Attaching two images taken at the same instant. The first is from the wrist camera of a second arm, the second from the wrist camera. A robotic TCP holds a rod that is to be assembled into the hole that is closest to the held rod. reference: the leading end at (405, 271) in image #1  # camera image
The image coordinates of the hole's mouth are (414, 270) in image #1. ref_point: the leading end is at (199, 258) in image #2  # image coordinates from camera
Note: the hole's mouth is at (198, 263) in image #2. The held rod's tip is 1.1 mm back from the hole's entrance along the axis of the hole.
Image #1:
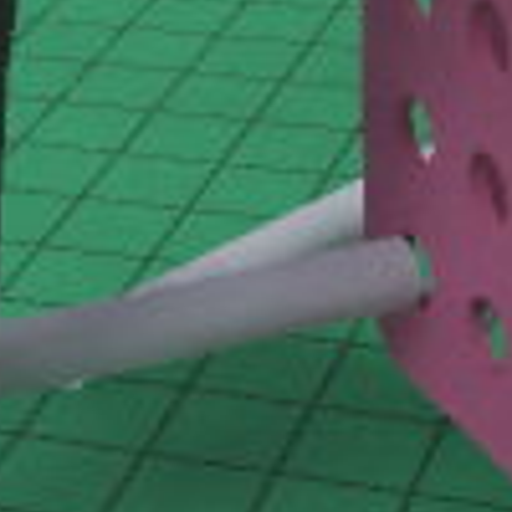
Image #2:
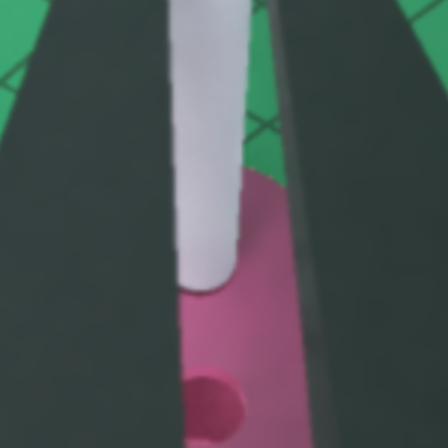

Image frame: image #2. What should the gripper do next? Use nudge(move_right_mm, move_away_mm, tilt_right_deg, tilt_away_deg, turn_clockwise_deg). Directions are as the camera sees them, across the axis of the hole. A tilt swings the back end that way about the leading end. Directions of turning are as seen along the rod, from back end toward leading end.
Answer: nudge(-0.2, 0.1, 0, 0, 0)
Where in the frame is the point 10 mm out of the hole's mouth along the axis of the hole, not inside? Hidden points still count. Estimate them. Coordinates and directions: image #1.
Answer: (341, 286)
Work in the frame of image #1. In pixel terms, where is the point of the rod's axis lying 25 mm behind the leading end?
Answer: (220, 312)
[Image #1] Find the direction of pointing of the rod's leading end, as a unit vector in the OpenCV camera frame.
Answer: [0.95, -0.18, 0.27]
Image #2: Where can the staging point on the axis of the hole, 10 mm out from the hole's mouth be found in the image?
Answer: (199, 215)
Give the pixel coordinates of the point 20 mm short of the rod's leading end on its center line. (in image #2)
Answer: (202, 157)
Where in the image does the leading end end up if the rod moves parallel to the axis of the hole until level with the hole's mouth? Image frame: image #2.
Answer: (199, 263)
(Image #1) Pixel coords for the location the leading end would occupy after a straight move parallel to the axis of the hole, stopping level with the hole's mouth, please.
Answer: (413, 269)
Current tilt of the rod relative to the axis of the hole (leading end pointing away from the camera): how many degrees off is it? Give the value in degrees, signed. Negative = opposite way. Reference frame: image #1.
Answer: 0
